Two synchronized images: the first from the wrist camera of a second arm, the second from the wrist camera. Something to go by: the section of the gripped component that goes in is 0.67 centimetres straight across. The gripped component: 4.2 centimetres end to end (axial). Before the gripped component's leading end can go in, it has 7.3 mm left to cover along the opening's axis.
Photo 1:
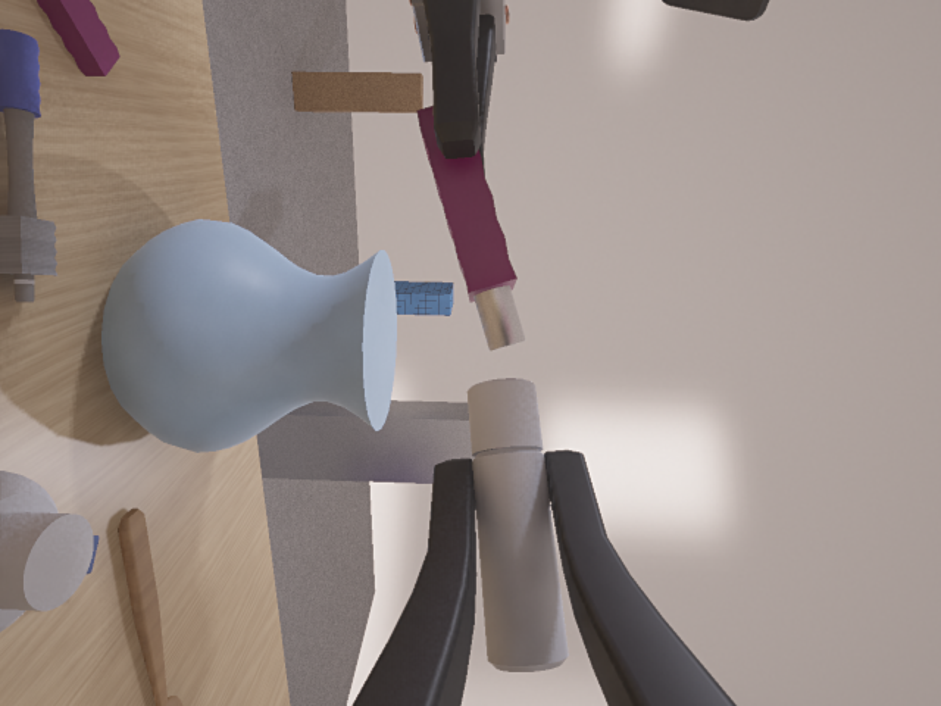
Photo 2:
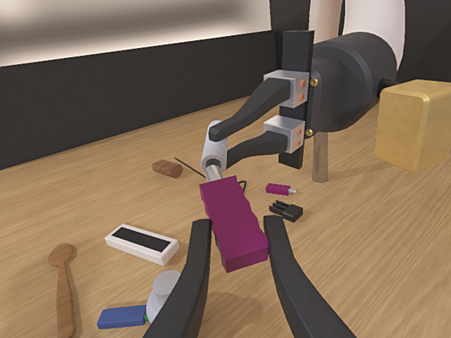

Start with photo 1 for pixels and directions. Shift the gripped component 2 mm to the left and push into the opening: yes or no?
No. Tilt the gripped component's rear end 10° to the right and 18° further from the camera, pivoting on its leading end. Then make that move, and push it straight in.
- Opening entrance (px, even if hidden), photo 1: (501, 387)
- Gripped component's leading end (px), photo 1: (507, 346)
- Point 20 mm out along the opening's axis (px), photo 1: (490, 282)
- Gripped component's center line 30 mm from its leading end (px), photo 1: (460, 184)
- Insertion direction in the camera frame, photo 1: [0.07, 0.93, -0.36]
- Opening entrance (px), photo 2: (213, 165)
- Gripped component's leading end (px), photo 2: (211, 170)
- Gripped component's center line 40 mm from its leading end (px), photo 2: (245, 254)
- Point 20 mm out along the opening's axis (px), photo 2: (210, 192)
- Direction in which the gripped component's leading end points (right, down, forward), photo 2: [-0.29, -0.62, 0.73]
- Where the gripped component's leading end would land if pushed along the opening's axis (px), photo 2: (213, 161)
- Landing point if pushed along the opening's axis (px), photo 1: (512, 386)
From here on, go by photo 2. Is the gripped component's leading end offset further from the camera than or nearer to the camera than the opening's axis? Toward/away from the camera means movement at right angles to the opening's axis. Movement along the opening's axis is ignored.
Nearer
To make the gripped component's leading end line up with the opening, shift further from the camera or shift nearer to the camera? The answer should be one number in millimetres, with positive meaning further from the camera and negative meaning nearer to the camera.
2
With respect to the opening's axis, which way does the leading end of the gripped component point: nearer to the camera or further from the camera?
Nearer
